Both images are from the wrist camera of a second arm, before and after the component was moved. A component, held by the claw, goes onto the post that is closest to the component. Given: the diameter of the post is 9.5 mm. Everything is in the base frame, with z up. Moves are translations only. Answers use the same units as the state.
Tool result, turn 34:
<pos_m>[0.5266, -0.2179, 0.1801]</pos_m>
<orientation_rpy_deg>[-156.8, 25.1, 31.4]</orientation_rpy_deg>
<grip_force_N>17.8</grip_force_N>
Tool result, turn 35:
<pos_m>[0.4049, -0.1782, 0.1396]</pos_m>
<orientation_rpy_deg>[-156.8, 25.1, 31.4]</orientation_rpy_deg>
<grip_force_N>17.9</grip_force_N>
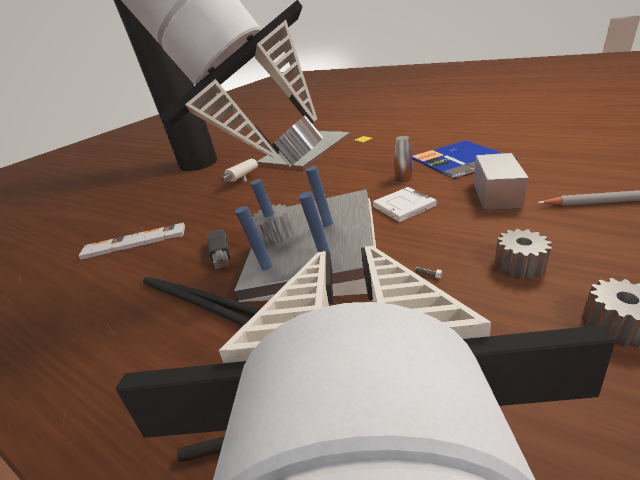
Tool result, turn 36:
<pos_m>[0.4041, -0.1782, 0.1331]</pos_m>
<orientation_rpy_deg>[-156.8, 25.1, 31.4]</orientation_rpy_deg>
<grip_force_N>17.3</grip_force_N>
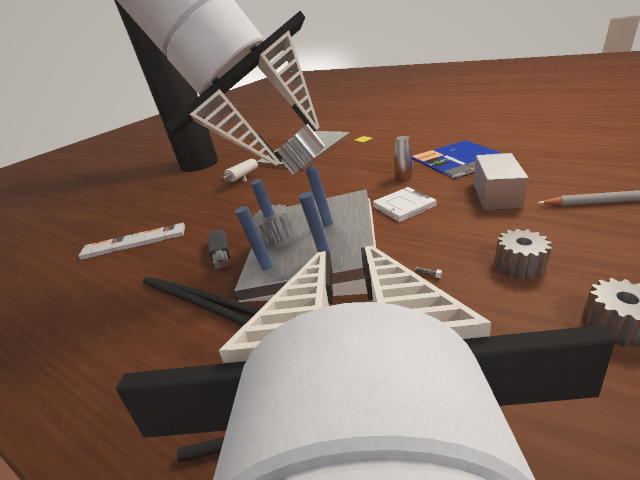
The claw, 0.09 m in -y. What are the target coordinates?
[0.4041, -0.2682, 0.1331]

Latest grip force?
17.3 N
